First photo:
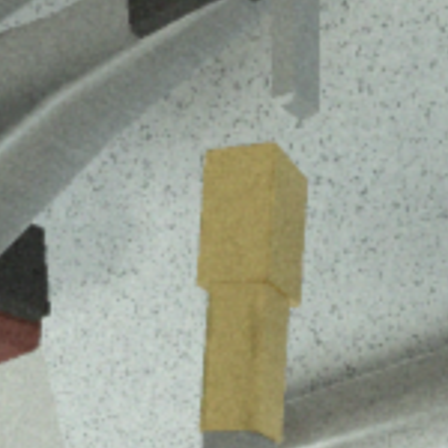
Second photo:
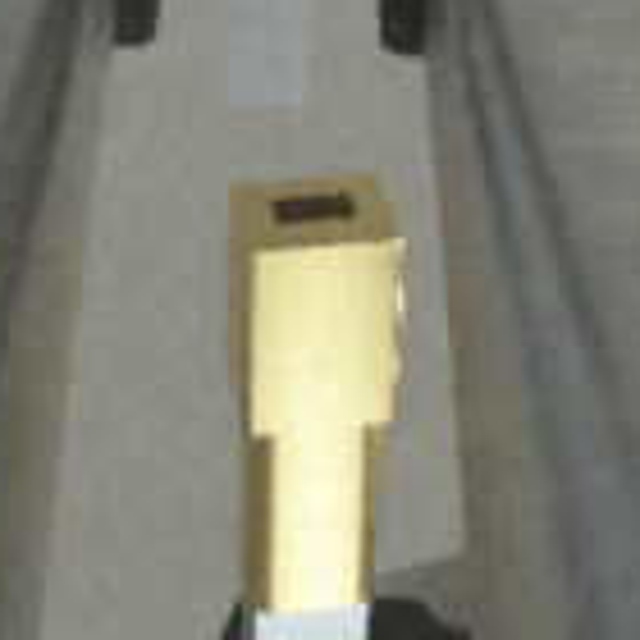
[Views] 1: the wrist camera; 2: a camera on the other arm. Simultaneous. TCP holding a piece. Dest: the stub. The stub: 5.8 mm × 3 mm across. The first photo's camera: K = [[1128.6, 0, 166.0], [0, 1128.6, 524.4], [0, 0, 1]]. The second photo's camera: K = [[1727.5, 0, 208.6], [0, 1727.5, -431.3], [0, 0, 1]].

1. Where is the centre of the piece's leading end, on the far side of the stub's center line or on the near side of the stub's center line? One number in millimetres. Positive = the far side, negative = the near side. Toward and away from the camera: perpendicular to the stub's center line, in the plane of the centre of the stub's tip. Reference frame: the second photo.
-3
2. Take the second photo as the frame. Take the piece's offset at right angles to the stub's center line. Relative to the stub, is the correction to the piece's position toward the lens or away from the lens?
Away from the lens
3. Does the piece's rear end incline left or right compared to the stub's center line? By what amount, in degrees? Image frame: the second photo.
right, 0.2°
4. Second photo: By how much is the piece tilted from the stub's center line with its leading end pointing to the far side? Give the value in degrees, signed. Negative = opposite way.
4.0
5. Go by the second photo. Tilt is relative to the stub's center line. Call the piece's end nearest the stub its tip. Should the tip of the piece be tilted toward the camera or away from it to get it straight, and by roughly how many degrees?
Toward the camera, 4.0°
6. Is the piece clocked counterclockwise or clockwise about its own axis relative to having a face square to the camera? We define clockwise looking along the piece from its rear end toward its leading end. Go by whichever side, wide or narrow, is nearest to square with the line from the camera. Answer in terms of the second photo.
clockwise
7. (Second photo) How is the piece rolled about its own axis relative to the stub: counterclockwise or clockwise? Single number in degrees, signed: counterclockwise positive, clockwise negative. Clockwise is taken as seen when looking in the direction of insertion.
-11.7
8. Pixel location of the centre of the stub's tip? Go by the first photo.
[295, 111]
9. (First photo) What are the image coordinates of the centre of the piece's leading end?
[257, 164]
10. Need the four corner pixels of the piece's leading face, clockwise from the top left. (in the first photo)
[203, 148], [276, 139], [309, 179], [240, 186]
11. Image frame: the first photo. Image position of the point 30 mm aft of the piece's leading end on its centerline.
[241, 429]
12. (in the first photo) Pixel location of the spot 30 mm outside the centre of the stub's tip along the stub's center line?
[296, 370]
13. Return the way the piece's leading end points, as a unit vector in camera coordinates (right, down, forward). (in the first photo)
[0.07, -1.00, 0.07]
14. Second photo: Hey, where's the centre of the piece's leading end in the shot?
[313, 208]
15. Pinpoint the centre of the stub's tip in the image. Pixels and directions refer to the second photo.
[266, 102]
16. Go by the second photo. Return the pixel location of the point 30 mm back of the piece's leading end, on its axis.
[304, 562]
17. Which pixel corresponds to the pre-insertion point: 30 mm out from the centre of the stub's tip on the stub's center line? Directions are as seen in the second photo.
[260, 438]
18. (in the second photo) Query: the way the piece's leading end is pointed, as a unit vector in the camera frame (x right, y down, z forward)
[0.01, -0.98, -0.21]
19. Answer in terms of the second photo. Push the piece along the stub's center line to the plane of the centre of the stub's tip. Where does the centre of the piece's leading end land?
[315, 126]
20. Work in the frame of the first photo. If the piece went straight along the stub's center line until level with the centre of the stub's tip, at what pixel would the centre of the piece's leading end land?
[257, 106]
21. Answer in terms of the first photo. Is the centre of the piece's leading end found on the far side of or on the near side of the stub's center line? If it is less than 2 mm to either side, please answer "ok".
ok
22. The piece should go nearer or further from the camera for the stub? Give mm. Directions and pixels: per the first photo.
Further, 2 mm.
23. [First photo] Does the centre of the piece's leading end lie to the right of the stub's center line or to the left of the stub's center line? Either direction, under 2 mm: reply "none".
left
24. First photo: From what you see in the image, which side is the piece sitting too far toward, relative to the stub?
The left
